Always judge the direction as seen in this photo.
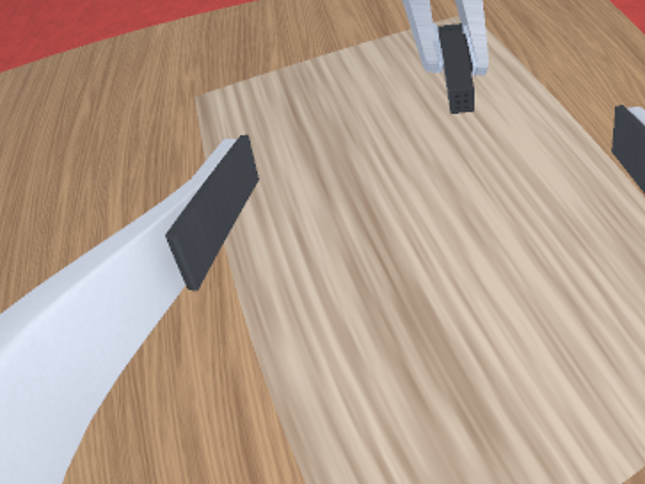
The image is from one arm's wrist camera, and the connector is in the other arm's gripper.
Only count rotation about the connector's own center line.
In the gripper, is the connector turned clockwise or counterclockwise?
counterclockwise

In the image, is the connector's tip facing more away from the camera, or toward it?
toward
